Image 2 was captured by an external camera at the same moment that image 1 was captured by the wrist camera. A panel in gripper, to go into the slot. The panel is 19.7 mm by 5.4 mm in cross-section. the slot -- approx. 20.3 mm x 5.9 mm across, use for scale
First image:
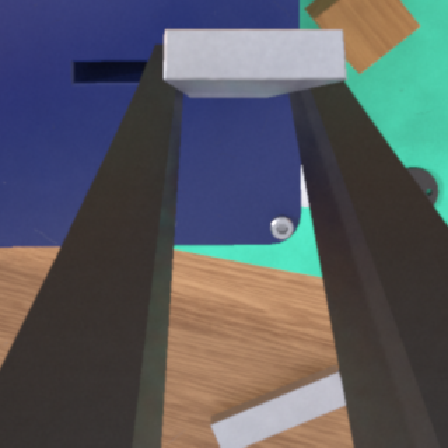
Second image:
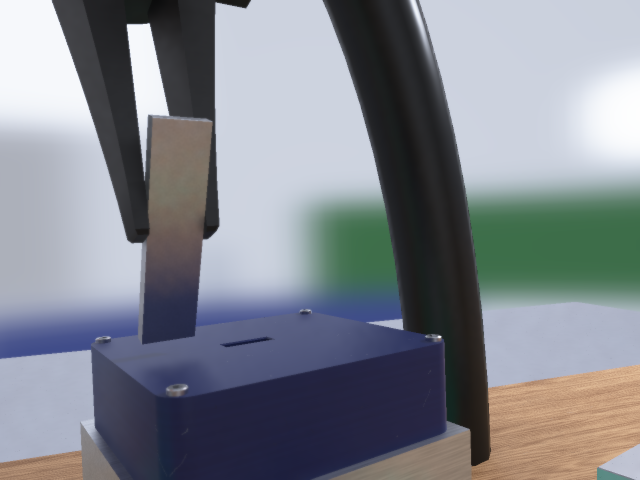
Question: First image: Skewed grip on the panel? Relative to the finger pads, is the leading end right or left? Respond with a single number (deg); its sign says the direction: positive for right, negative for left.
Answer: 0
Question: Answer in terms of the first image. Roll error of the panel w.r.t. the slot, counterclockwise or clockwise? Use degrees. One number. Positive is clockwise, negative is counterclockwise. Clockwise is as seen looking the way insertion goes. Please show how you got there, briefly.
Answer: Across its leading end, its midline runs from (190, 86) to (267, 86)
Matched to the slot, that would run from (190, 86) to (267, 85)
So it's rolled about 1° clockwise
=> 1
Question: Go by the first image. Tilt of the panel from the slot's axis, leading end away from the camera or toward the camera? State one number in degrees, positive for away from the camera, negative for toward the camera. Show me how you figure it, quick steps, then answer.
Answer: Leading end at (228, 86)
50 mm back along its center line: (239, 73)
If it were straight, that would be at (237, 183)
The difference has a component of 99.4 px toward the camera
At about 6.03 px/mm, that's 99.4 / 6.03 = 16.5 mm
Its tail end leans asin(16.5 / 50) = 19° that way, so its leading end points away from the camera
=> 19
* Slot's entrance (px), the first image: (110, 72)
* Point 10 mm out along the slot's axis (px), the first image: (102, 83)
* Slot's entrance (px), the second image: (247, 341)
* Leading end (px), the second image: (166, 337)
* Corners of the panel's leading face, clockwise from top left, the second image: (137, 337), (189, 329), (194, 336), (141, 344)
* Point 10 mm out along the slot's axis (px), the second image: (246, 317)
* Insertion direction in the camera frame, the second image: [0.04, 1.00, 0.02]
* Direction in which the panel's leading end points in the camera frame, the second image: [-0.15, 0.94, 0.31]
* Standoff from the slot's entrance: 6.2 mm
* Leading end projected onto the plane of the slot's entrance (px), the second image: (167, 353)
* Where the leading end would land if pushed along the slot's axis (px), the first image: (228, 79)
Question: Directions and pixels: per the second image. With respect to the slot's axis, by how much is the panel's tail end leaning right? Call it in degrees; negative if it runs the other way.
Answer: 7
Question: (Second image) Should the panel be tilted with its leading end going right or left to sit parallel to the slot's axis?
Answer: Right
